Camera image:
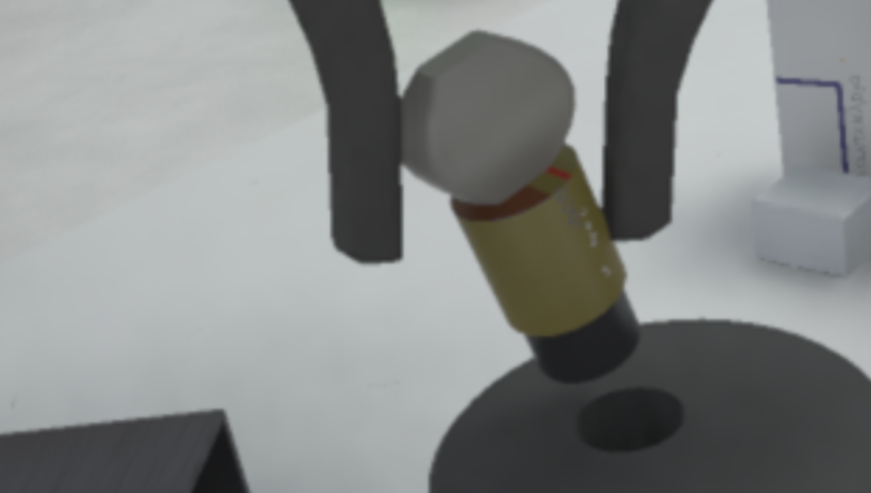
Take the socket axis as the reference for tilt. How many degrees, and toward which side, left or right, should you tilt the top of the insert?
12 degrees, right
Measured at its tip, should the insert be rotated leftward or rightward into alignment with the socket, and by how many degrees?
Leftward, 12°
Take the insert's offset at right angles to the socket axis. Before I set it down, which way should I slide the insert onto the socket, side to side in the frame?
Right
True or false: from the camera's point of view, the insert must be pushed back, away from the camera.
False
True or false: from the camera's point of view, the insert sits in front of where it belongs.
False
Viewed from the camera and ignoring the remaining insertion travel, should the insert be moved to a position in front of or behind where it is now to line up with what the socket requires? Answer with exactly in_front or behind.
in_front
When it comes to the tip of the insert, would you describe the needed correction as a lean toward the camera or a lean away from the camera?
Toward
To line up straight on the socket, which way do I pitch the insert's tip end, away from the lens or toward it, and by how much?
Toward the lens, 6°
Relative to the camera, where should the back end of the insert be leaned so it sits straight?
Away from the camera
